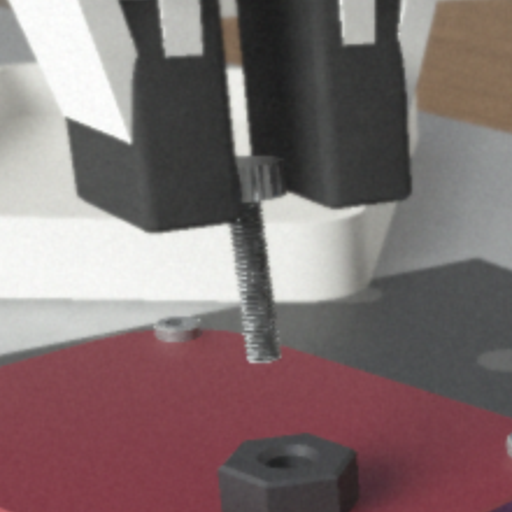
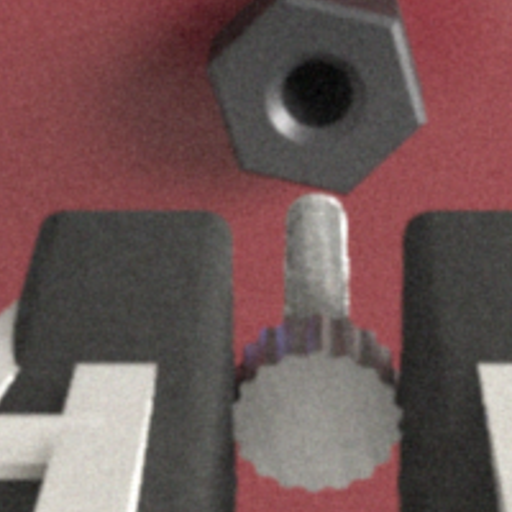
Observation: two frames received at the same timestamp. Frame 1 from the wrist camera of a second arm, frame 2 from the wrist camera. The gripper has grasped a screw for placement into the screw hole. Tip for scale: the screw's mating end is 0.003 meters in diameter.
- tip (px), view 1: (264, 358)
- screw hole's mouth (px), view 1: (288, 456)
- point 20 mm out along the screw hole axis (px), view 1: (269, 227)
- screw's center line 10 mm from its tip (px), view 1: (248, 241)
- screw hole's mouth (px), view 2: (316, 99)
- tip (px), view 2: (315, 218)
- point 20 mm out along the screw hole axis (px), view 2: (316, 271)
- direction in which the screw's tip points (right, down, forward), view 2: [0.00, -0.49, 0.87]
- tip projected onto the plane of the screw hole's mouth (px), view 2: (315, 155)
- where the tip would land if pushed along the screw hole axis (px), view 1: (272, 444)

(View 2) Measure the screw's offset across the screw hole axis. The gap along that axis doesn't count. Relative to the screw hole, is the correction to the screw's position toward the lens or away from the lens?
Toward the lens

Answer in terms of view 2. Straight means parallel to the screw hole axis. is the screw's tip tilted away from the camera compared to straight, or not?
no

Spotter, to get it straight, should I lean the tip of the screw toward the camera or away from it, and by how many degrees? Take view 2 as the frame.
Away from the camera, 6°

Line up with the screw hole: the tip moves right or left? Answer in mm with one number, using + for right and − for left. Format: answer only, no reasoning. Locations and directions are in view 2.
0.1

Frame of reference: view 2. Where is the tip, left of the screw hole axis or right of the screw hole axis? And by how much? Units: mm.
0.1 mm left
